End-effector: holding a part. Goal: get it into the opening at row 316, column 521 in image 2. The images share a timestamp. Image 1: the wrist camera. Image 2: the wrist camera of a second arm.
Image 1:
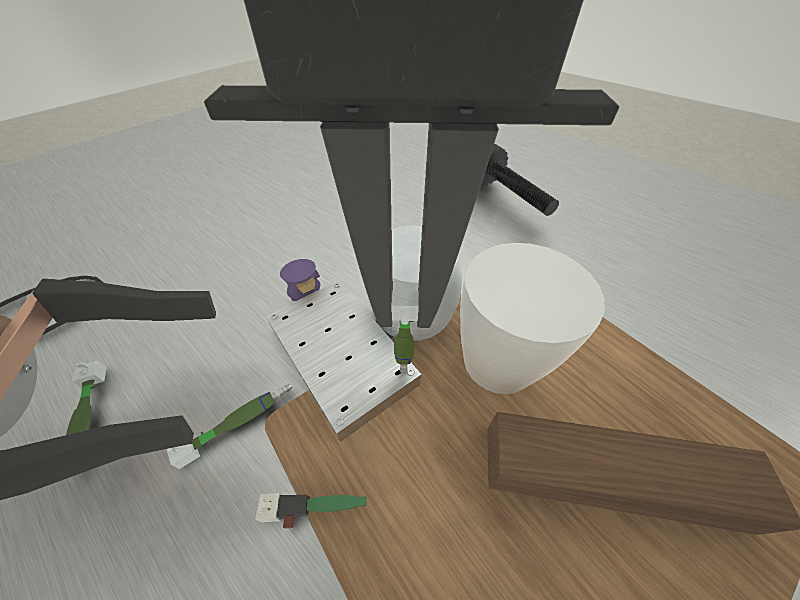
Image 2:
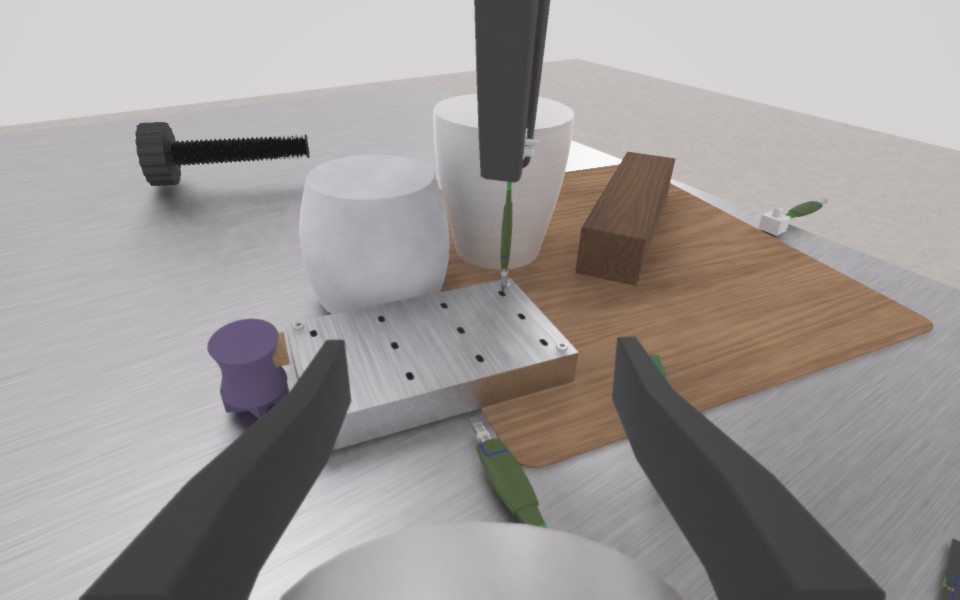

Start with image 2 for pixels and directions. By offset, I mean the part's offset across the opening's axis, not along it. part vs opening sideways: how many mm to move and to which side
10 mm, right

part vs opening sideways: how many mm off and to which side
10 mm, left

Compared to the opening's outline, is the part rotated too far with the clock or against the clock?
with

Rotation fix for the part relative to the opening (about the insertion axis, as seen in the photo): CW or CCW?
CCW

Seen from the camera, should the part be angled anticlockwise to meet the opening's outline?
Yes

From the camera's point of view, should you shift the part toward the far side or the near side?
The near side

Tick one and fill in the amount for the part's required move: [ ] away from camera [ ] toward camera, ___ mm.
Toward camera, 24 mm
